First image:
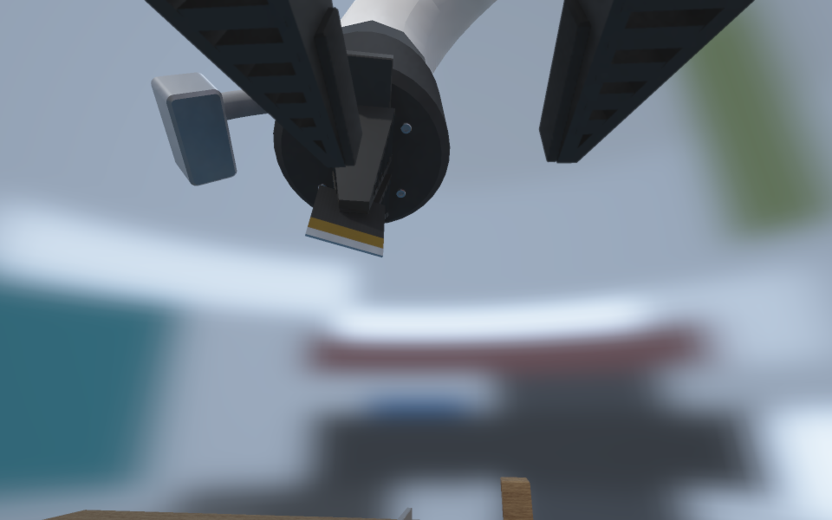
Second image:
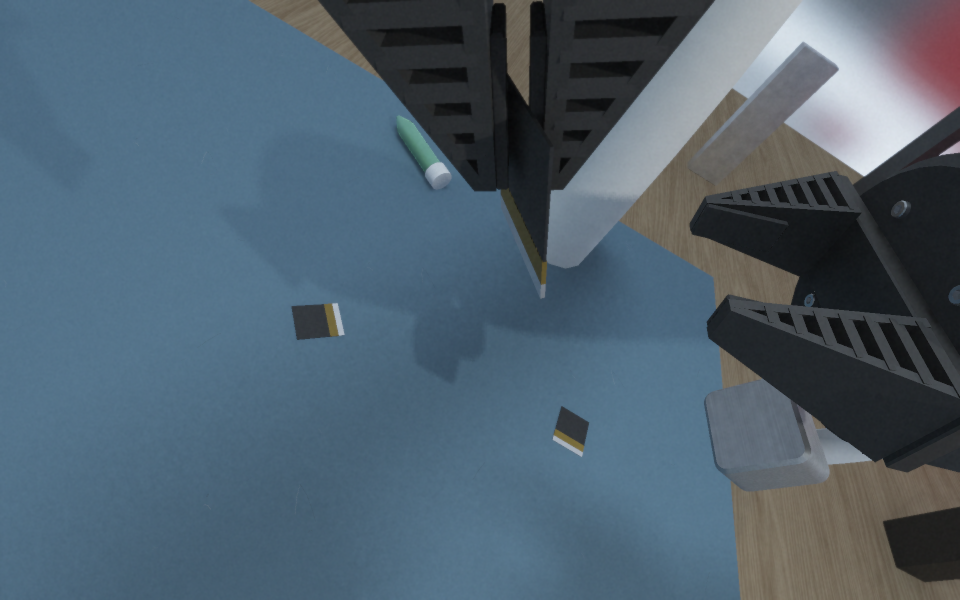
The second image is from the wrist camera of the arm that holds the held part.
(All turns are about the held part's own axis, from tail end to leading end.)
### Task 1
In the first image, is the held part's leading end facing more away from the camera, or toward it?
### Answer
Toward
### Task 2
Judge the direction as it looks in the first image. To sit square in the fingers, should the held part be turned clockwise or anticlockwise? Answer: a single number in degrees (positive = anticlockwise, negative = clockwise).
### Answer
17
